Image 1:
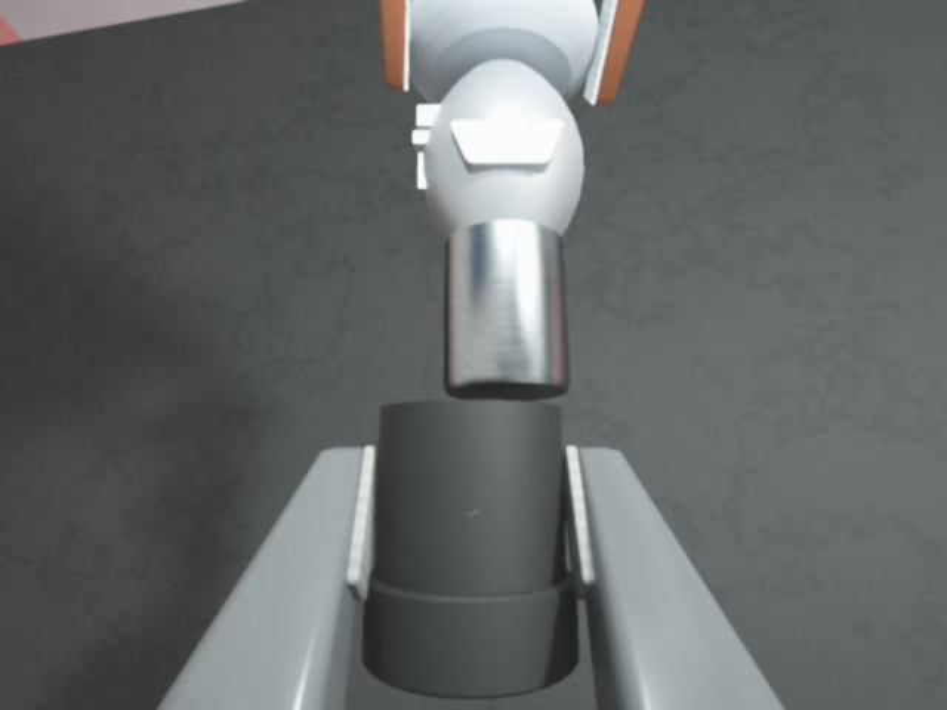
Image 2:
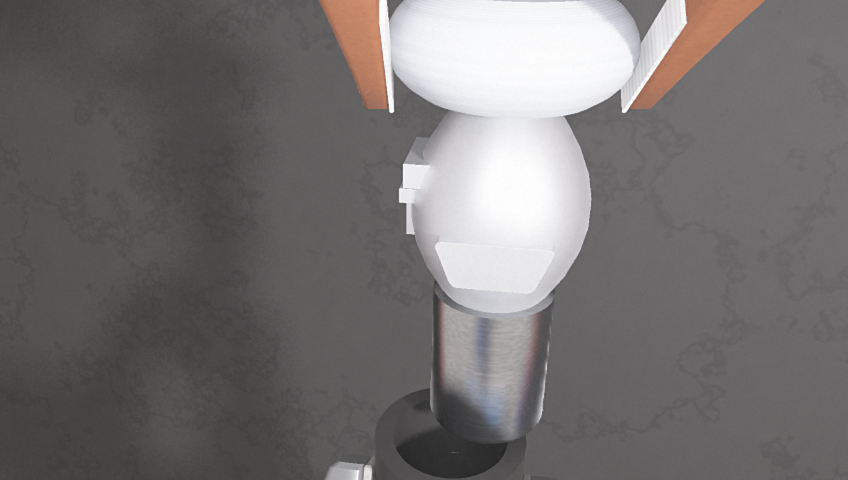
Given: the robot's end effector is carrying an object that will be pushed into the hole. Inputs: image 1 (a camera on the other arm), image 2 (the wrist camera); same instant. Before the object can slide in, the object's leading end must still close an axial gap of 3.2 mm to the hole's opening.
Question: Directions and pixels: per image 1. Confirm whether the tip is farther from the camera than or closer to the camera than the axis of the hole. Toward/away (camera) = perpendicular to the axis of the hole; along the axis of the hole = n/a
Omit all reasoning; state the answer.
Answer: Farther

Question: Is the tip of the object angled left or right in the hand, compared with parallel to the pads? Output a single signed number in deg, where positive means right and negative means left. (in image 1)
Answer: -1

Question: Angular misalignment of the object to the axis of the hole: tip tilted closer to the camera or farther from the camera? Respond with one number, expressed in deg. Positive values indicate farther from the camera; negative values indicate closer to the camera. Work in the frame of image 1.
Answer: -3

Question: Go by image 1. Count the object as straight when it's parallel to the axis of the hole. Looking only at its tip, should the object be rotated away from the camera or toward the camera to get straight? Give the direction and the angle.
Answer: Away from the camera, 3°

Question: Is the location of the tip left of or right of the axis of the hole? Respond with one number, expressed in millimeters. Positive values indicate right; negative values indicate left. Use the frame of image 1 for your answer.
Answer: +6.2

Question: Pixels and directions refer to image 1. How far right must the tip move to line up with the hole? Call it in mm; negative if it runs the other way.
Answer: -6.2

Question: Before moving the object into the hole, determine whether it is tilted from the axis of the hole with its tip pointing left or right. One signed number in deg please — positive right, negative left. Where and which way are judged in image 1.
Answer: 0
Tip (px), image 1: (506, 393)
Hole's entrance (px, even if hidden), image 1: (470, 409)
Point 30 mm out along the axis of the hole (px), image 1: (470, 237)
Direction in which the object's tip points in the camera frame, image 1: [0.01, 0.97, -0.24]
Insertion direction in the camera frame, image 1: [0.00, 0.98, -0.18]
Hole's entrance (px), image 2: (450, 435)
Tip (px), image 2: (485, 408)
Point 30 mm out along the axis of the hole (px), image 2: (456, 307)
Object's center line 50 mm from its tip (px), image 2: (501, 171)
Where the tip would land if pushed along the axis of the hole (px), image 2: (484, 420)
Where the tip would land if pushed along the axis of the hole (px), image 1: (506, 411)

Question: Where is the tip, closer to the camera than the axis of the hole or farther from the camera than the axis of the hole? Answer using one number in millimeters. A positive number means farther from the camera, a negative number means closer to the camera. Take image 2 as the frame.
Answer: +5.0
